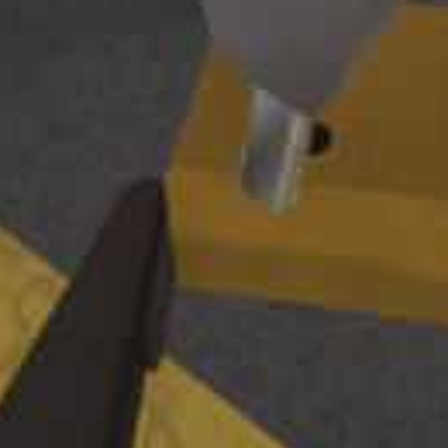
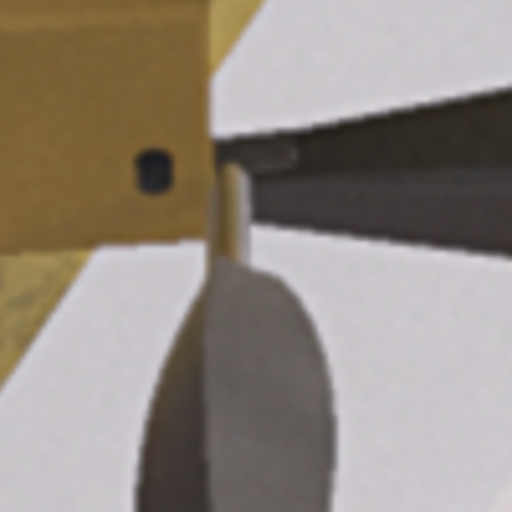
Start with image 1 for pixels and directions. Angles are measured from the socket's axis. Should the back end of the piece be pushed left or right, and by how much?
Left, 9.2°
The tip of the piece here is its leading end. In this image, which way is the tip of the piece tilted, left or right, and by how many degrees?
Left, 9.2 degrees
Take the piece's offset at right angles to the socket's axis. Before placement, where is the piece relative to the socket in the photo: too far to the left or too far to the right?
It's too far to the left.
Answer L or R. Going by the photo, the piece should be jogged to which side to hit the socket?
R
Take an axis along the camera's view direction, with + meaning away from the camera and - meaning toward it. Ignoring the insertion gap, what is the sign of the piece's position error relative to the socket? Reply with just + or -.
-
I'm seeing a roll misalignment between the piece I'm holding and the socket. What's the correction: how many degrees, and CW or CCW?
23.9° CCW
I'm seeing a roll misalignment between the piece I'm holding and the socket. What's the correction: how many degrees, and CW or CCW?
23.9° CCW
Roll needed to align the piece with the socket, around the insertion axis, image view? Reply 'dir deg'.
ccw 23.9
